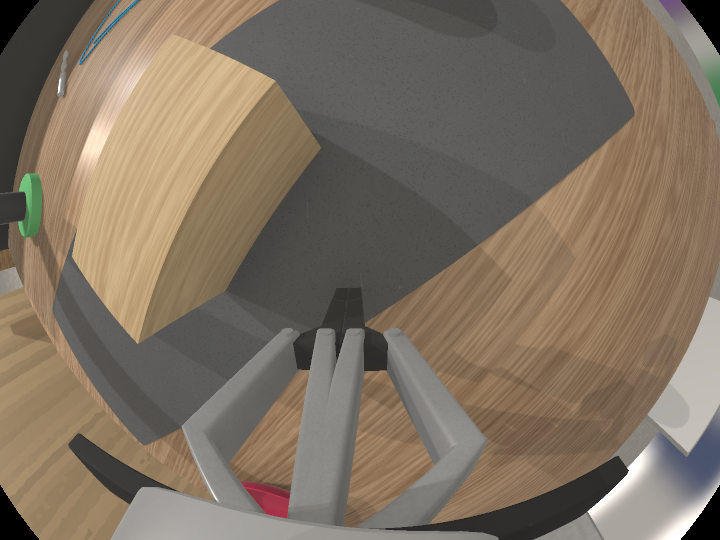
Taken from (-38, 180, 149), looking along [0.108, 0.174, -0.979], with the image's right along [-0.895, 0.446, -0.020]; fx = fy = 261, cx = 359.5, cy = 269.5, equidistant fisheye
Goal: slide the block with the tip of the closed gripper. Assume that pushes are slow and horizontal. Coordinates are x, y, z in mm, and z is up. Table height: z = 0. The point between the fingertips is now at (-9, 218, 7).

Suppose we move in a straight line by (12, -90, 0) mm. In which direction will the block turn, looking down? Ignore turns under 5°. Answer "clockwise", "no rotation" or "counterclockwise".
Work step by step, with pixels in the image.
The push goes from (349, 298) to (260, 169).
In the image, it goes mostly up.
The center of mass is at (193, 190). Projected to the push's height, it's at (226, 194).
The push's line passes right of the center of mass.
Pushing up, right of the center of mass, turns it counterclockwise.
Answer: counterclockwise
